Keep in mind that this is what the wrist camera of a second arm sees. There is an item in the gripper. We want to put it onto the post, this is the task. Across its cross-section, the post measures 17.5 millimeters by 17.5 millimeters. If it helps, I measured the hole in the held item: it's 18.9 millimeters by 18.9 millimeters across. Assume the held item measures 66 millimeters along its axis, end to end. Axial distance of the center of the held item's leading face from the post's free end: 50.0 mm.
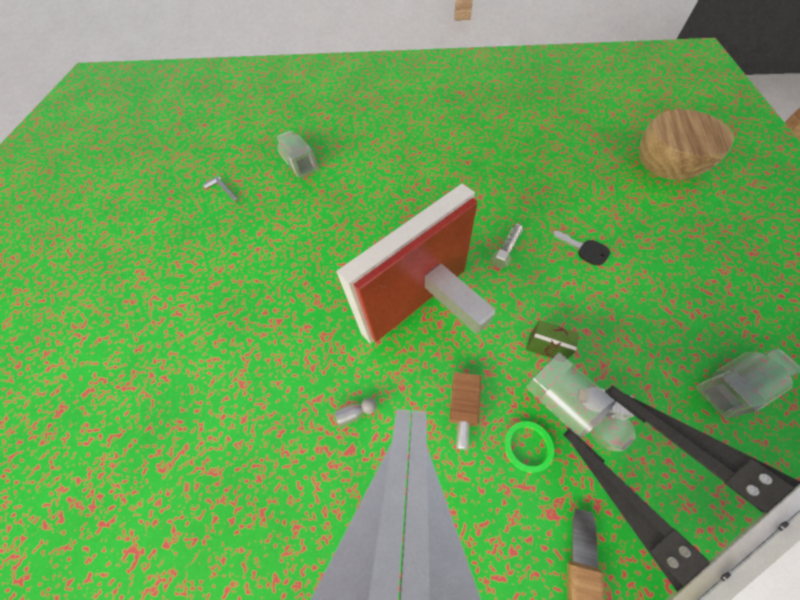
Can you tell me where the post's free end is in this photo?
(486, 323)

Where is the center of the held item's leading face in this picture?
(541, 370)

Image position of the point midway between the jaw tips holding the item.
(587, 410)

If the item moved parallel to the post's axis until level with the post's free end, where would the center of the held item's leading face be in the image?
(489, 324)

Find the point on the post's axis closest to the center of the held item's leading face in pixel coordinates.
(541, 371)

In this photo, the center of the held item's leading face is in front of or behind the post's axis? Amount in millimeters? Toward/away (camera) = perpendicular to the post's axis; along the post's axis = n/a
Unclear from this view: somewhere between 3.0 mm in front and 13.0 mm behind. I'd look again from closer, or from another side.

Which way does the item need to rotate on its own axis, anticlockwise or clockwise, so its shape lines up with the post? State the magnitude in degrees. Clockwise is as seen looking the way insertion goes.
Clockwise, 6 deg

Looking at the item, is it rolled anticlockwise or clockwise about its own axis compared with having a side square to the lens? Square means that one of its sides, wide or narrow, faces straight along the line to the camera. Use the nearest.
Clockwise

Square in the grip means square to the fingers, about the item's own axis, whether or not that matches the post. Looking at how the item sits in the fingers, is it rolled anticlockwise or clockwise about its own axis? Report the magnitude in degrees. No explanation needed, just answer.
Clockwise, 18 deg
